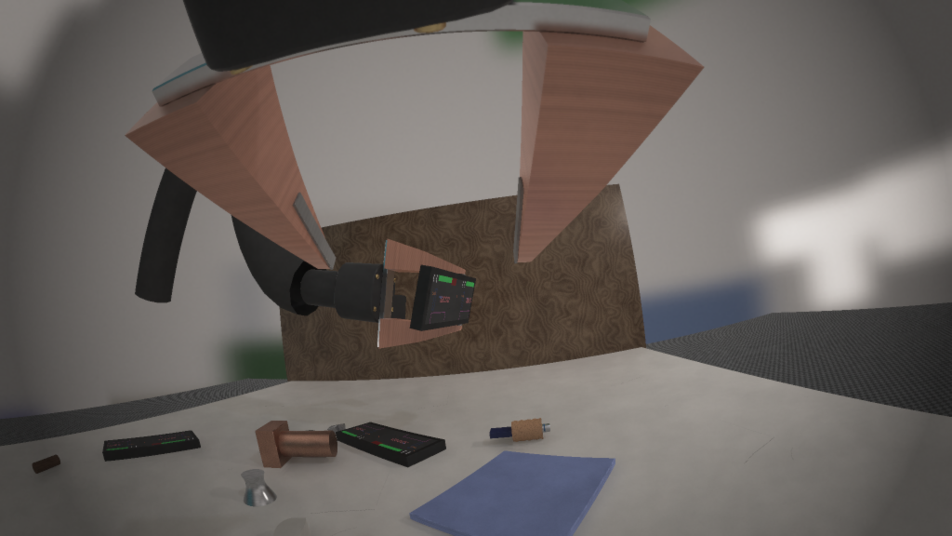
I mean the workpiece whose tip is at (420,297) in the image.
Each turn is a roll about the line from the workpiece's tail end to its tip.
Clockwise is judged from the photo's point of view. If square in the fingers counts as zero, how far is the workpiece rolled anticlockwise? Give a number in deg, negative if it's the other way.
-7
